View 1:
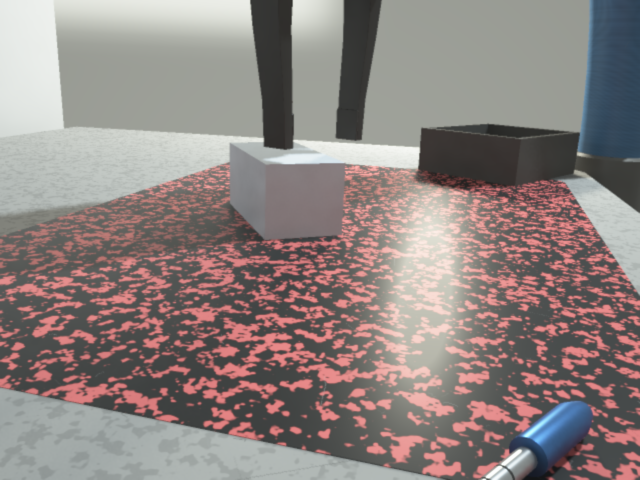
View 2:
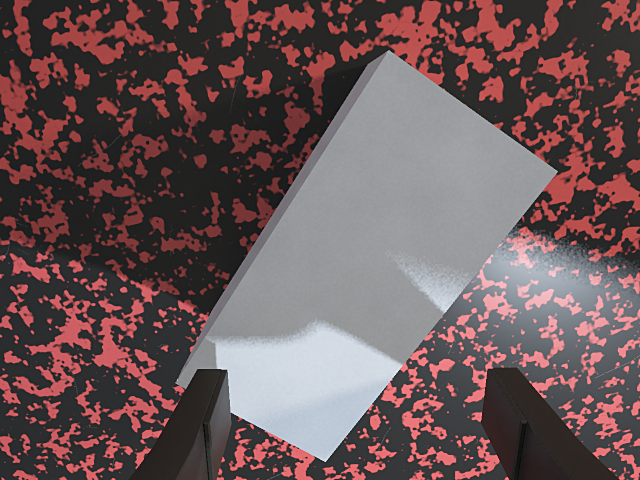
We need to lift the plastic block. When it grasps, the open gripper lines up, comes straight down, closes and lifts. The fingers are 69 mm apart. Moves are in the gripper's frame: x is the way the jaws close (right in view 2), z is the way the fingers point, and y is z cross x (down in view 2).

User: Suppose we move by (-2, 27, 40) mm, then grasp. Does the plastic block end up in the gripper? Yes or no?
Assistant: No

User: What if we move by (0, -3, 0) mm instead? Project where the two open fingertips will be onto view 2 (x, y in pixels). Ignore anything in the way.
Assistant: (229, 387) and (484, 386)

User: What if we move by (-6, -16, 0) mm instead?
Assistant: (204, 344) and (468, 343)

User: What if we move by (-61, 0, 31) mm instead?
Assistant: (66, 339) and (271, 339)
